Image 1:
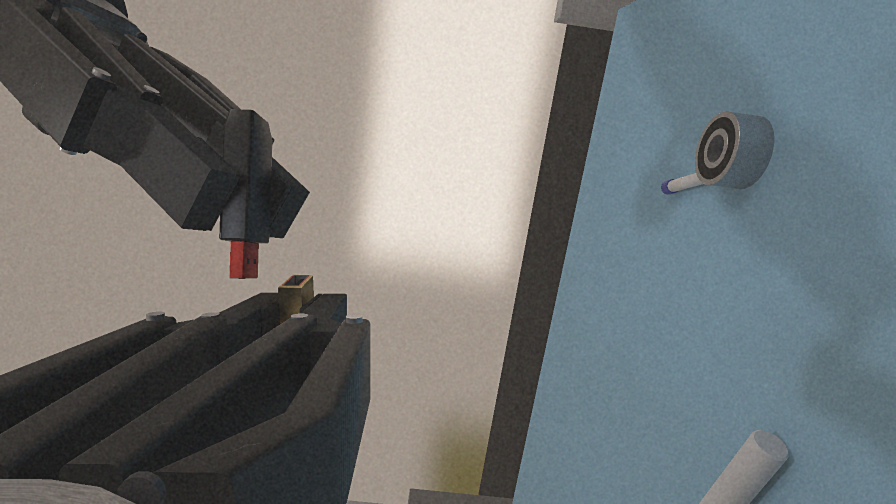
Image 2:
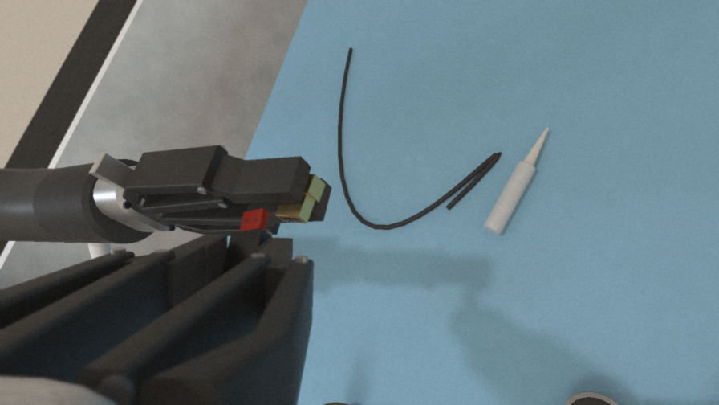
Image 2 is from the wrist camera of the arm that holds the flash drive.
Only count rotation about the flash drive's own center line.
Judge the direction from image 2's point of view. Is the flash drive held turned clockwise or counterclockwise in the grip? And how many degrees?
26° counterclockwise
